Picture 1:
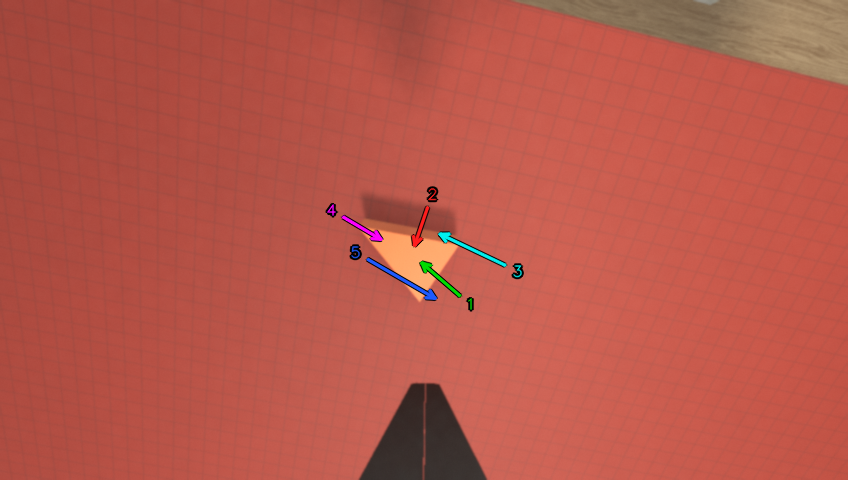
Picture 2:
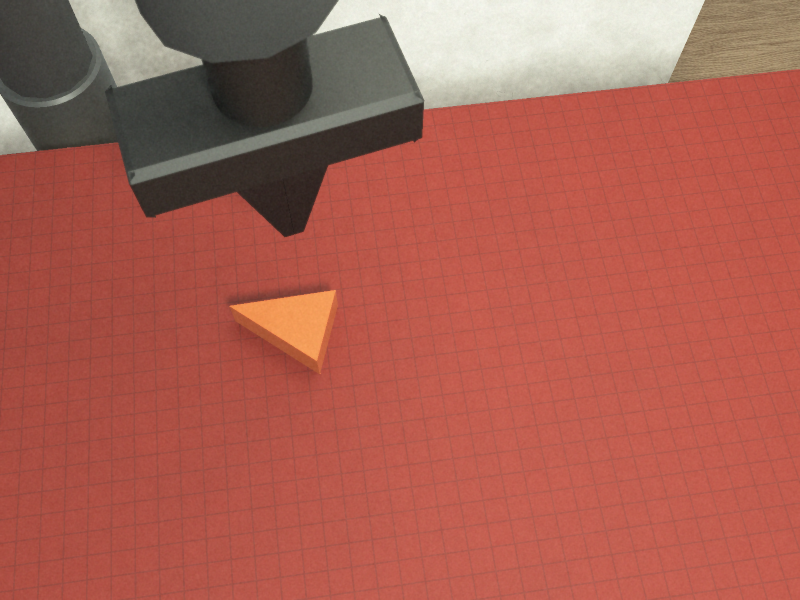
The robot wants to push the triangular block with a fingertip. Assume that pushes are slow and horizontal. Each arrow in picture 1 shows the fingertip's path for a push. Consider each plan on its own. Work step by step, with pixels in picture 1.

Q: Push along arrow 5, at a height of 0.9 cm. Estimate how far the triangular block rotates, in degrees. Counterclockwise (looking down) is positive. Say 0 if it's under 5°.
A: Center of mass: (413, 253)
Path: (368, 259) to (434, 298)
Looking along the push, its line passes 2.6 cm right of the center of mass.
Pushing on the right turns it counterclockwise.
Answer: 14

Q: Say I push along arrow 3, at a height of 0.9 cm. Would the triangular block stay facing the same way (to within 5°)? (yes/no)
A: Center of mass: (413, 253)
Path: (504, 265) to (440, 234)
Looking along the push, its line passes 2.3 cm right of the center of mass.
Pushing on the right turns it counterclockwise.
Answer: no
